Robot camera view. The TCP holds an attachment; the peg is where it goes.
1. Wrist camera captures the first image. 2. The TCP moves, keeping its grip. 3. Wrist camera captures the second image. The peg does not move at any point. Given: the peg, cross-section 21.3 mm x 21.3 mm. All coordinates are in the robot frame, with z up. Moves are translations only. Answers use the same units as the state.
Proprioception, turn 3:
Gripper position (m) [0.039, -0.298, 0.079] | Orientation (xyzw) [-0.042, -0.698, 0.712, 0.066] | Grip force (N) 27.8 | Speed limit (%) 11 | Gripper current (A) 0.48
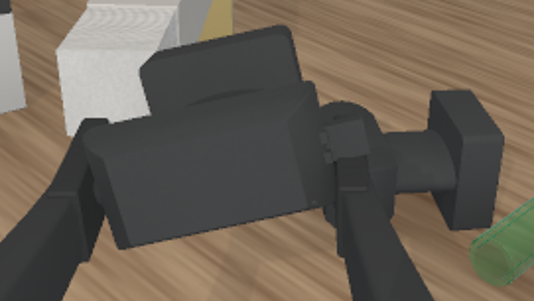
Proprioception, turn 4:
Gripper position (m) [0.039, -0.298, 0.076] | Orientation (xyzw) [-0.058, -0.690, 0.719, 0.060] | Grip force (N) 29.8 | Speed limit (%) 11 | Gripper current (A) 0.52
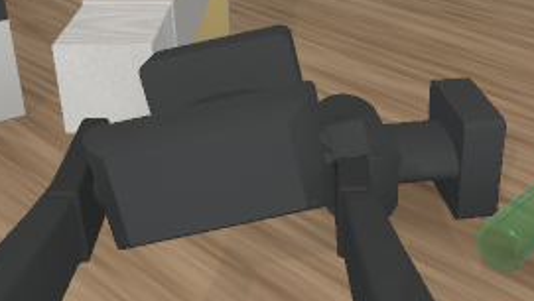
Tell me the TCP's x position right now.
0.039

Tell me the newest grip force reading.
29.8 N
